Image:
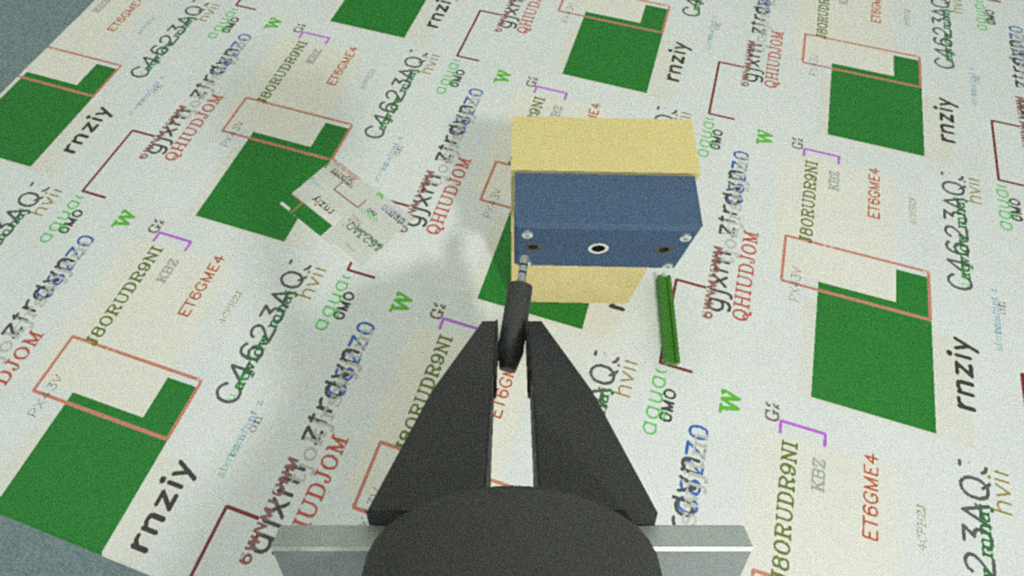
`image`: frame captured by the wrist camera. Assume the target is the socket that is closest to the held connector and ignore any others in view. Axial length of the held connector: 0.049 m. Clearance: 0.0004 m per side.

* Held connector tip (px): [525, 255]
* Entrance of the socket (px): [532, 247]
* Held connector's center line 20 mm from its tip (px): [518, 299]
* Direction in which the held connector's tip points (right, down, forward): [0.14, -0.90, 0.41]
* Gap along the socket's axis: 0.0069 m
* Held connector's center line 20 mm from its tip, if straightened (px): [524, 300]
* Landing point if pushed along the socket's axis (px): [525, 241]
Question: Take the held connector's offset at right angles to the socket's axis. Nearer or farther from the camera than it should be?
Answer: nearer
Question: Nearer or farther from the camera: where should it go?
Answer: farther
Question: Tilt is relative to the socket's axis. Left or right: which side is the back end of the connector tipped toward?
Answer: Left
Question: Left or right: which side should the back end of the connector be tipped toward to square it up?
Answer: Right
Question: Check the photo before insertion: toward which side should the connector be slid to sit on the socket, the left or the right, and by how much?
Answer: The right, 3.3 mm
